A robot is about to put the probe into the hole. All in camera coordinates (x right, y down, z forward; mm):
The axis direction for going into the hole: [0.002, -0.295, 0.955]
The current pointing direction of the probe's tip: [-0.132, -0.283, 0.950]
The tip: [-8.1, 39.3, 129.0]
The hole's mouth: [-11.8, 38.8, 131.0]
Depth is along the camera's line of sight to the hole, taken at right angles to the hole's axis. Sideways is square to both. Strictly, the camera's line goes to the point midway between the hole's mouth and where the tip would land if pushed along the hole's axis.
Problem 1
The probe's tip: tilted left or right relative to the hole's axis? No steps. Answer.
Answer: Left
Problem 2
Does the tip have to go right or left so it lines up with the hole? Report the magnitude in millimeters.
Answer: Left, 3.7 mm
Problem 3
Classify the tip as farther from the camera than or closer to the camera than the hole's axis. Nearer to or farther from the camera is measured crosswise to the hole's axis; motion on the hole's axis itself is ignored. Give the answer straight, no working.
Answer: Closer
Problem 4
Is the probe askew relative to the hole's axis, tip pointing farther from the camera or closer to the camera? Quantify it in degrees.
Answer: Farther, 2°
